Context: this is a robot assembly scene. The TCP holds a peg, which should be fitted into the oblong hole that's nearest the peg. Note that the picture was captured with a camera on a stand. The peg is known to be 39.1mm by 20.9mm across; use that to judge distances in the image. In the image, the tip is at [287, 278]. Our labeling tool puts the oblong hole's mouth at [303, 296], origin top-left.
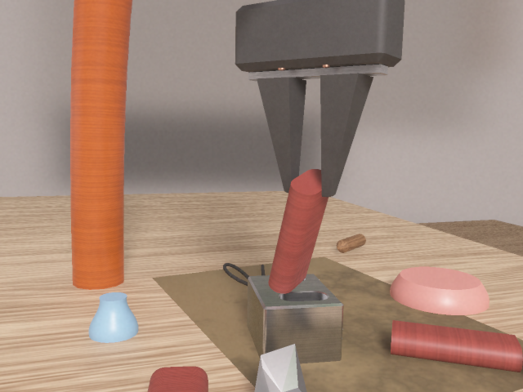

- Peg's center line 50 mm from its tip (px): [299, 231]
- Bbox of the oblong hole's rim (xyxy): [279, 291, 327, 301]
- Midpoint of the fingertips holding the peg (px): [309, 194]
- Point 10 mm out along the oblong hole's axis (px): [304, 284]
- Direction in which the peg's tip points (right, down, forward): [-0.15, 0.81, 0.56]
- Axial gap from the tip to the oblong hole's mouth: 14.2 mm
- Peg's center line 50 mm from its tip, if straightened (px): [289, 218]
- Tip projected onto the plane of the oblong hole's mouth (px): [287, 295]
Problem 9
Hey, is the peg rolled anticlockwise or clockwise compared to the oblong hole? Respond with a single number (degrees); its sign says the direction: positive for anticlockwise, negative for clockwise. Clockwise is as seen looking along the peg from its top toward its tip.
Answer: +44.4
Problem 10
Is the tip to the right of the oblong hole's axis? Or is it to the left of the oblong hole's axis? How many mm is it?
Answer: Left, 13.6 mm
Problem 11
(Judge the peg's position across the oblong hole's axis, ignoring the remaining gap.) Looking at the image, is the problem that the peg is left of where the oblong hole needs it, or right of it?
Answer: It's left of it.
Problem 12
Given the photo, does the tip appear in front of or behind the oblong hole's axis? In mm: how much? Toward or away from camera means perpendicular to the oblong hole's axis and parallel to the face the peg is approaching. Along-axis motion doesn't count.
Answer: Hard to tell from this view: probably between 5.0 mm in front and 6.0 mm behind. A closer look or another angle would help.
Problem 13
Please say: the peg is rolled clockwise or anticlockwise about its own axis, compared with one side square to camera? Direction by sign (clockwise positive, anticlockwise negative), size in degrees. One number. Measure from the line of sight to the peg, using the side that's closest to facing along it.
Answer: +24.9
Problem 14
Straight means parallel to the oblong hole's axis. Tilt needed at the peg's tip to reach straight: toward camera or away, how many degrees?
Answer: Toward, 26.4°
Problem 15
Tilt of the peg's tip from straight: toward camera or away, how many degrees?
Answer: Away, 26.4°
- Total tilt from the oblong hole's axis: 28.0 degrees
